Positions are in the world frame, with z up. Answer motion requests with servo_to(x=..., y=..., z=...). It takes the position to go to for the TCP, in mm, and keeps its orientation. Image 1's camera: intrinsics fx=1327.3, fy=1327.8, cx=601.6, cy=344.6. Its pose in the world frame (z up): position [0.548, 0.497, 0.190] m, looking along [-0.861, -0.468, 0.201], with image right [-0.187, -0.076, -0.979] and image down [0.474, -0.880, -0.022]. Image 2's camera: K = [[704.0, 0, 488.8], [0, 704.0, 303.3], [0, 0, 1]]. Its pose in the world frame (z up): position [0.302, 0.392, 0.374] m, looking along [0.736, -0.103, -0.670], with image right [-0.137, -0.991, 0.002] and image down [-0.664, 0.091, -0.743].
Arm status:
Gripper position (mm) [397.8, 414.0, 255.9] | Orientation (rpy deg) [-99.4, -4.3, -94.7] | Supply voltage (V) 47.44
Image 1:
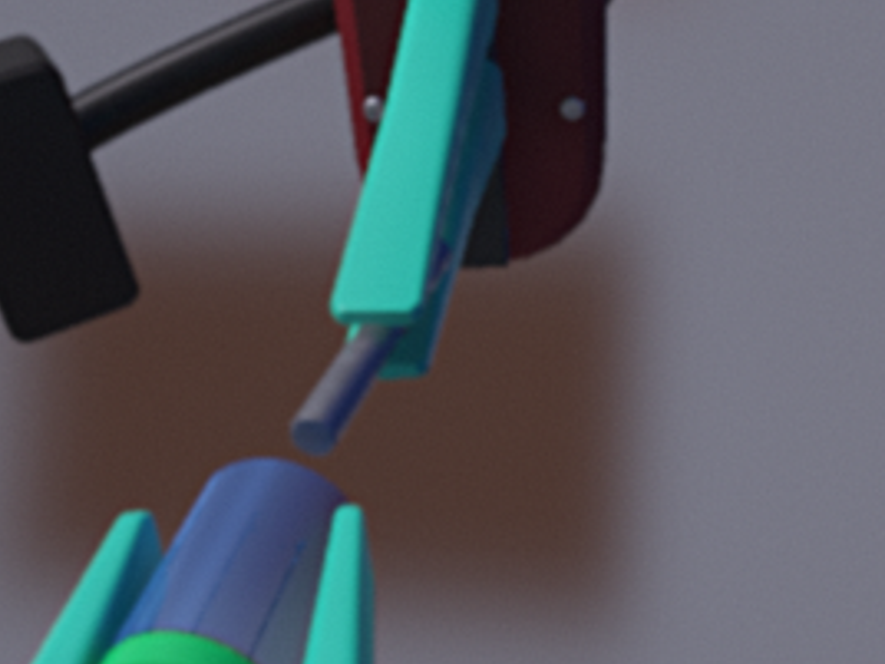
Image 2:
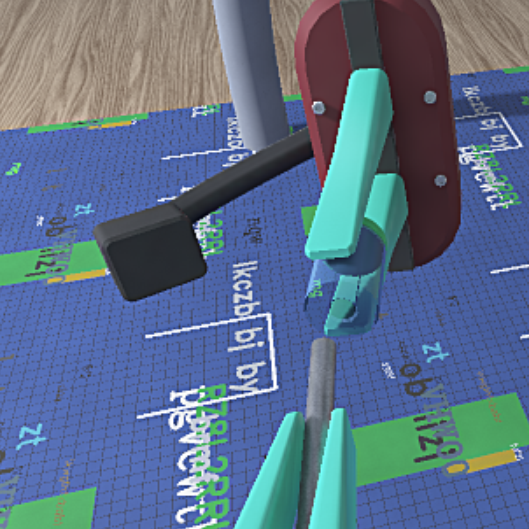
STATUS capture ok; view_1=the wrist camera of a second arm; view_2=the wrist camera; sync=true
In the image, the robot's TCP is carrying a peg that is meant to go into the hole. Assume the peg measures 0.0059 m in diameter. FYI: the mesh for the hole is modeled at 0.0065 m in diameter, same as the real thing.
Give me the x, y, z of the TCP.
[397.8, 414.0, 255.9]

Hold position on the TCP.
servo_to(x=397.8, y=414.0, z=255.9)

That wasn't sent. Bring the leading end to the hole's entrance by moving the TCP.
servo_to(x=410.1, y=410.2, z=255.4)
